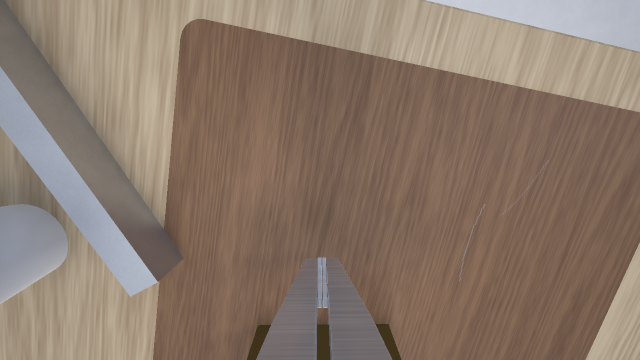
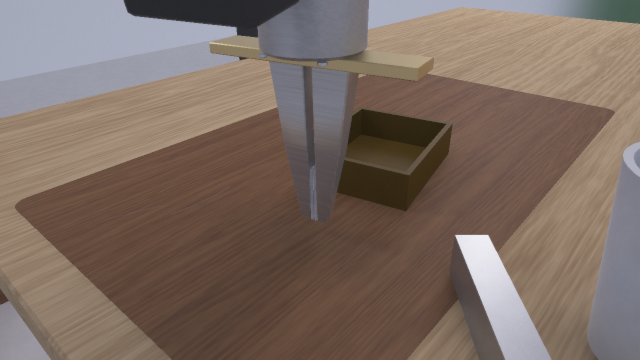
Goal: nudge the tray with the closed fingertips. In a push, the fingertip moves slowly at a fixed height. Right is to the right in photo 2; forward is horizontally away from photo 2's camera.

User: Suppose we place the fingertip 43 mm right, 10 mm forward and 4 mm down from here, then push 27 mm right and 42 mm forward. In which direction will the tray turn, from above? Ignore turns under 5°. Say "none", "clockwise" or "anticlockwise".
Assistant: anticlockwise
